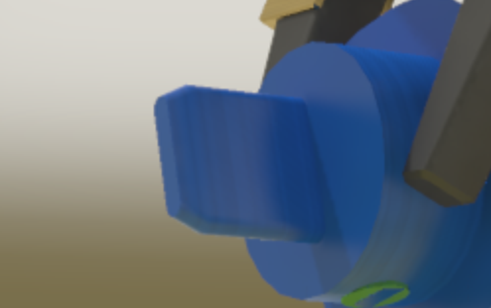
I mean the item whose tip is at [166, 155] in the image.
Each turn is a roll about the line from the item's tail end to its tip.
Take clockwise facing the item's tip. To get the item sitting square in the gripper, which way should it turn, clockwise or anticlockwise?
clockwise

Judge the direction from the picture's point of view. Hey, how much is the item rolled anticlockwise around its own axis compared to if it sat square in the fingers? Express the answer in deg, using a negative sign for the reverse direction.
+15

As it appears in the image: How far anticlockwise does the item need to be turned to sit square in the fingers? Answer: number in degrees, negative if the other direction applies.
-15

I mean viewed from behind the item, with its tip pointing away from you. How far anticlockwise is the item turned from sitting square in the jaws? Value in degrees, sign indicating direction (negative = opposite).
-15
